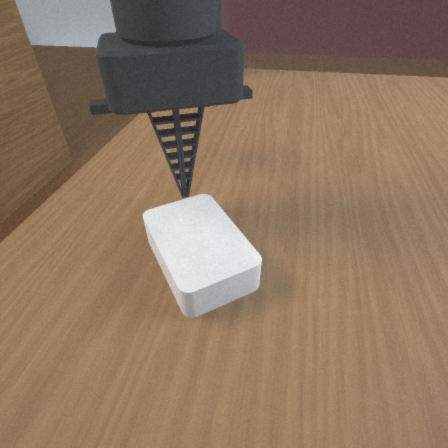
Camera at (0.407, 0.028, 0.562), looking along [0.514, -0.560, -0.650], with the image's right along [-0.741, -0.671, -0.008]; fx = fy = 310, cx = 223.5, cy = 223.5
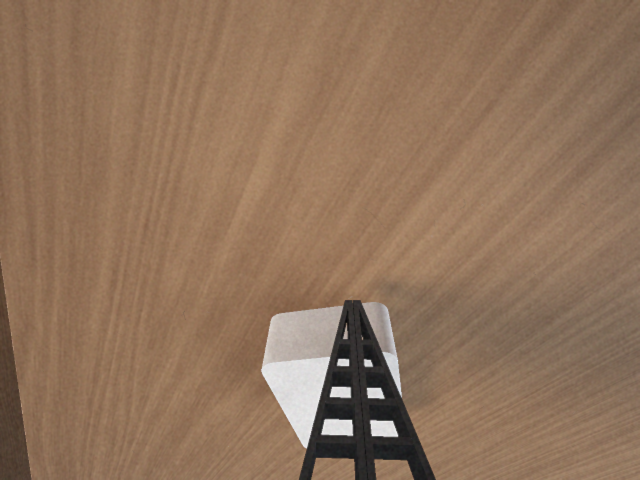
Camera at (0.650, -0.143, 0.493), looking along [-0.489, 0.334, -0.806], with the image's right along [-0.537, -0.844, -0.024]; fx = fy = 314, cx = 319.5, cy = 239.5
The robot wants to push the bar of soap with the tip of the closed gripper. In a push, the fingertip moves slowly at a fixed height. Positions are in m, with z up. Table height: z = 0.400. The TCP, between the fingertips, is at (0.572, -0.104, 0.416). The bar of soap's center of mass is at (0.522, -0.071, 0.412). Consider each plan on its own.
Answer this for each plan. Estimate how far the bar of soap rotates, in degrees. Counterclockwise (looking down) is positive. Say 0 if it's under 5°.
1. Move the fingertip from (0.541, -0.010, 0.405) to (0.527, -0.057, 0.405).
0
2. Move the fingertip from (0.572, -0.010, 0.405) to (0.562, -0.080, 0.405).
-26
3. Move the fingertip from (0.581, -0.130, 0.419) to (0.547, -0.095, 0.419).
0
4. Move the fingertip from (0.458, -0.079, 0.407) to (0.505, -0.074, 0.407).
0
